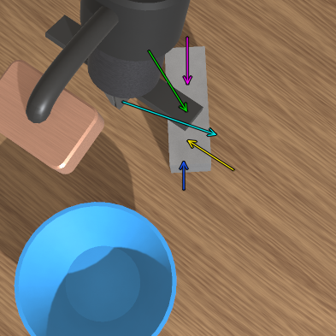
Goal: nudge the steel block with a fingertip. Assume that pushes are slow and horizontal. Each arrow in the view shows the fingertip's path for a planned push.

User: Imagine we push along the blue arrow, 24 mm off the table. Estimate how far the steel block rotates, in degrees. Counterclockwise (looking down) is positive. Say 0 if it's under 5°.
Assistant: 0
